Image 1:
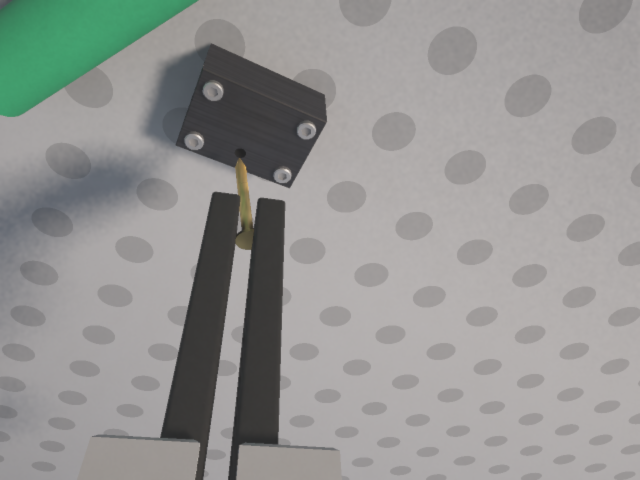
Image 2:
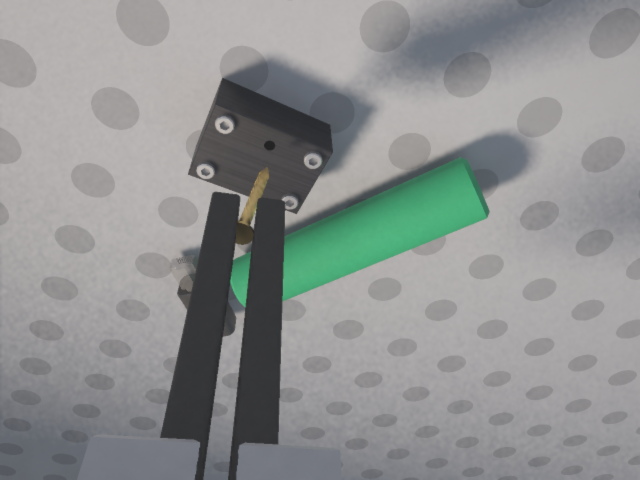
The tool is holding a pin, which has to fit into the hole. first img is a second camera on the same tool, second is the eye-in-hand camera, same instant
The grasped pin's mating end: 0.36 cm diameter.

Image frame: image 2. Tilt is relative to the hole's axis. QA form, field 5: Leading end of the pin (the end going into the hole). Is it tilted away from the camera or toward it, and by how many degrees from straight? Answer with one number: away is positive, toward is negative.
3°
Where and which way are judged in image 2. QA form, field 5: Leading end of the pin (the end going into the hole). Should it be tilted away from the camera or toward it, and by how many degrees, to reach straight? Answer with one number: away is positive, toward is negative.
-3°
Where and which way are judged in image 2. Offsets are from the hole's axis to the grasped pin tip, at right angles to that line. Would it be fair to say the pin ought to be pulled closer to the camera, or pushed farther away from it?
pulled
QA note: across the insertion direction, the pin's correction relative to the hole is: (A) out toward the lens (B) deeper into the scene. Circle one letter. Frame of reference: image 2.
A
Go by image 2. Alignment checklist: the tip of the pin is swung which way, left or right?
right
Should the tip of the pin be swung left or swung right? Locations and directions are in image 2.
It should be swung left.
